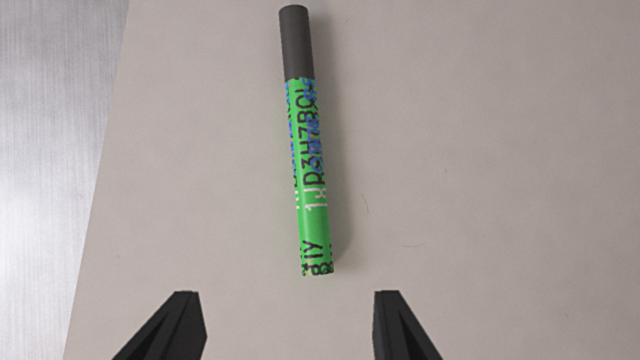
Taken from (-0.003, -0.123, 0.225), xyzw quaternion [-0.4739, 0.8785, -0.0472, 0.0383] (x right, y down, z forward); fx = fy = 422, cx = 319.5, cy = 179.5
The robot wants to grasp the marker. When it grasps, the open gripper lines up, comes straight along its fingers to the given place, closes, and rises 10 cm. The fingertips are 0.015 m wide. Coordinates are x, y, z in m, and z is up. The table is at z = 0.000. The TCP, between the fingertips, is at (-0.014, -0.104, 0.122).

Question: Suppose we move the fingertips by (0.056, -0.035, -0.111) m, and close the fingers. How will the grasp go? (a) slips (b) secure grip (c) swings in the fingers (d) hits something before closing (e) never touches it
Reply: b

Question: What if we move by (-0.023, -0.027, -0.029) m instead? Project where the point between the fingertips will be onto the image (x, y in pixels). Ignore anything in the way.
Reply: (414, 309)

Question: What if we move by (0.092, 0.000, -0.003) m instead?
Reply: (103, 14)

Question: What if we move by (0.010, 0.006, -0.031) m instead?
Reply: (263, 276)
